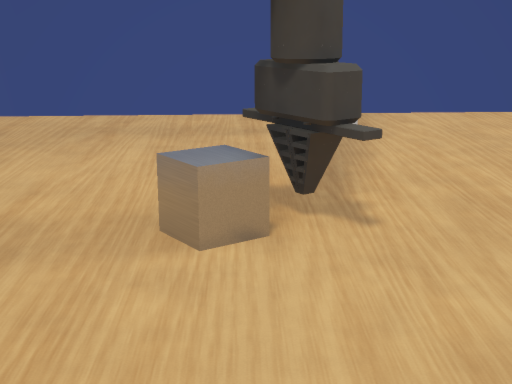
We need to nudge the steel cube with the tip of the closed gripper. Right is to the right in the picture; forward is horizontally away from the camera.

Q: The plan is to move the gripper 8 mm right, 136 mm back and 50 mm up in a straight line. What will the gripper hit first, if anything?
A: Nothing
